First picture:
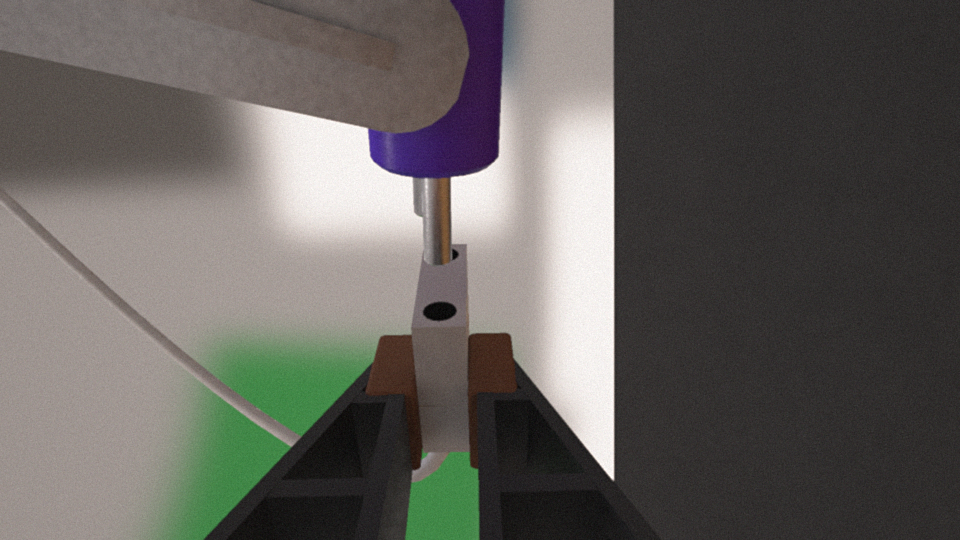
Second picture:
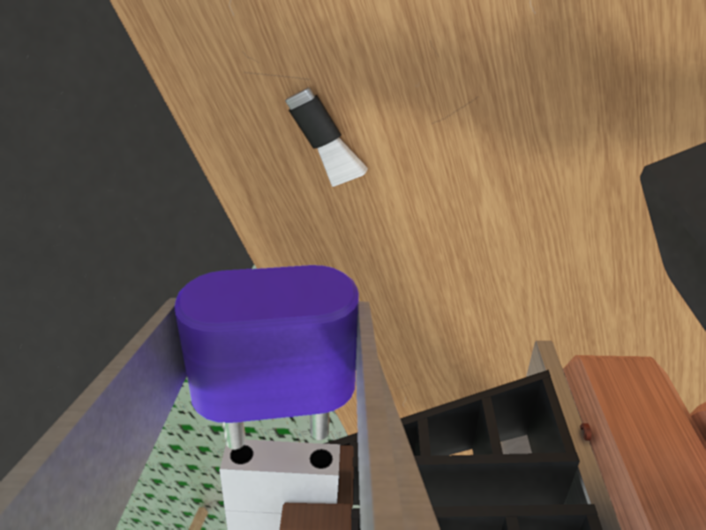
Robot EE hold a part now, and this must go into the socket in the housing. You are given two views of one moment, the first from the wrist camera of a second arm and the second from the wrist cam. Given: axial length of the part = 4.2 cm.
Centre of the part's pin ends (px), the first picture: [431, 235]
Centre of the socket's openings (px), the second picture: [281, 456]
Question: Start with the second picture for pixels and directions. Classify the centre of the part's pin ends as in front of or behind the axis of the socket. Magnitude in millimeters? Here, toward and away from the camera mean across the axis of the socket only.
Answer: 1.4 mm in front
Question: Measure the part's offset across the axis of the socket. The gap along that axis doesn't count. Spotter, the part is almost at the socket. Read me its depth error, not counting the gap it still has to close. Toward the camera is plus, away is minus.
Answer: +1.4 mm
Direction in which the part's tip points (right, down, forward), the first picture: [-0.02, 0.87, 0.49]
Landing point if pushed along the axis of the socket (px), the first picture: [434, 279]
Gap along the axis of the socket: 8.9 mm
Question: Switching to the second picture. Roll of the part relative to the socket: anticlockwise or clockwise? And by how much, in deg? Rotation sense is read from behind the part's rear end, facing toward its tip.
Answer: 10° anticlockwise
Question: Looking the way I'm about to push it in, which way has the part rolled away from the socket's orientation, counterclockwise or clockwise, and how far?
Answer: Counterclockwise, 10°.
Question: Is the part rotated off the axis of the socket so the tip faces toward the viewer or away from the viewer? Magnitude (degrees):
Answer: 2° toward
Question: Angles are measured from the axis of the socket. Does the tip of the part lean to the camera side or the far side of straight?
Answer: It leans to the camera side, by 2°.
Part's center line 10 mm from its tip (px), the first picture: [429, 179]
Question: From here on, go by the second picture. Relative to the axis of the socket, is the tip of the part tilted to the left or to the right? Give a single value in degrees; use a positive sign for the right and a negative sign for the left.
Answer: +1
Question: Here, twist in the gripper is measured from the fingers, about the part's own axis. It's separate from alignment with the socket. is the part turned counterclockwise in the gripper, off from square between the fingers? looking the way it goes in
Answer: yes
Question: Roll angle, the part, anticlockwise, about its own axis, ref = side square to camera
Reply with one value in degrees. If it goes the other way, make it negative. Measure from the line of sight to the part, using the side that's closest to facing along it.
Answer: 0
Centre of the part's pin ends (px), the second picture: [278, 438]
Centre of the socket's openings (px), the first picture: [442, 280]
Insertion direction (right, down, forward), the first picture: [0.01, 0.86, 0.51]
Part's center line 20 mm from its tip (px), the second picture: [273, 374]
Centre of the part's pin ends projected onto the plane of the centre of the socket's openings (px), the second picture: [279, 461]
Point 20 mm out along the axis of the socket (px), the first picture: [436, 174]
